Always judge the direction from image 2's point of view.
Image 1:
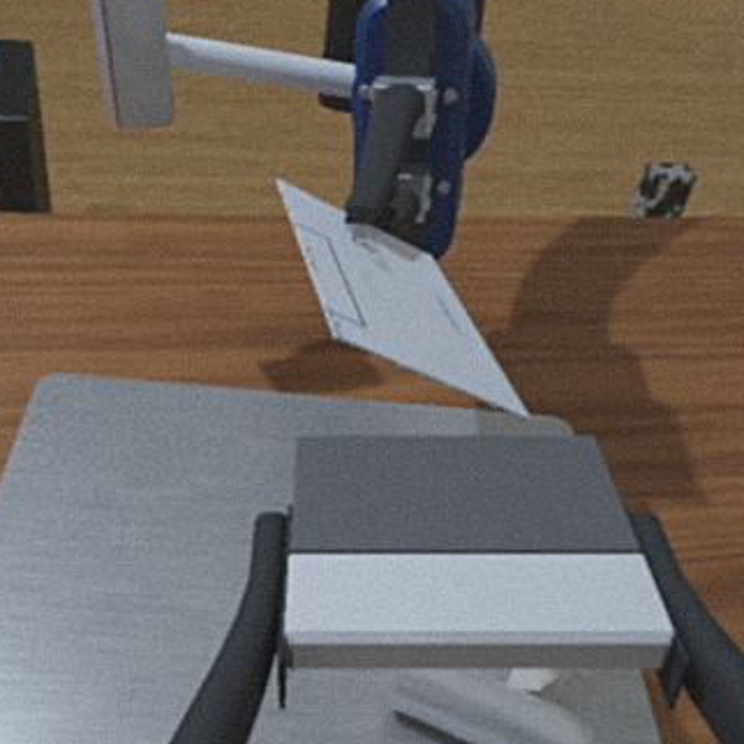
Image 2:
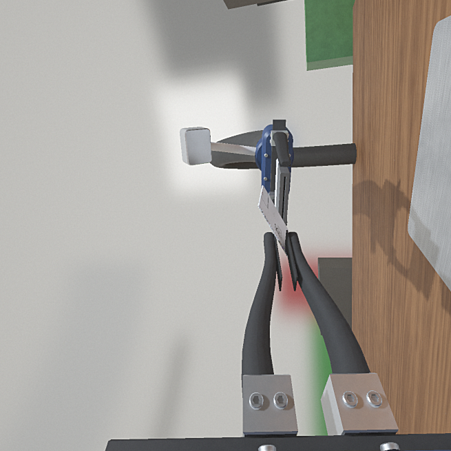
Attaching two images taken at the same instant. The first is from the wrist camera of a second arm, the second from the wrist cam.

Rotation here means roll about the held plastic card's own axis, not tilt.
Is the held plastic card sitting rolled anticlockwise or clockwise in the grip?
anticlockwise
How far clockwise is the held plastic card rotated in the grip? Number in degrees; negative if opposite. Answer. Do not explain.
-30
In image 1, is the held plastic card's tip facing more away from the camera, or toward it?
toward
